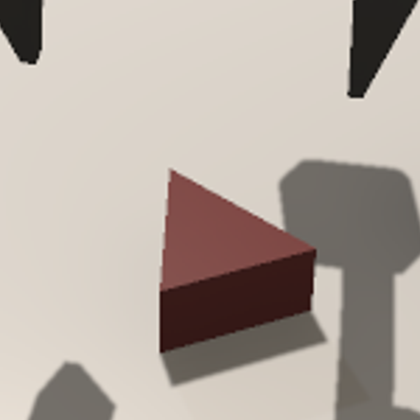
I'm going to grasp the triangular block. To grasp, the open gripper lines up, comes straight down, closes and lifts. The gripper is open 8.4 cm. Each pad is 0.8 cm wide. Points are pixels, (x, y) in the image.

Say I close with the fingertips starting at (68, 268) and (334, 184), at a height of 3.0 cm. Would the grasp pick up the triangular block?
No
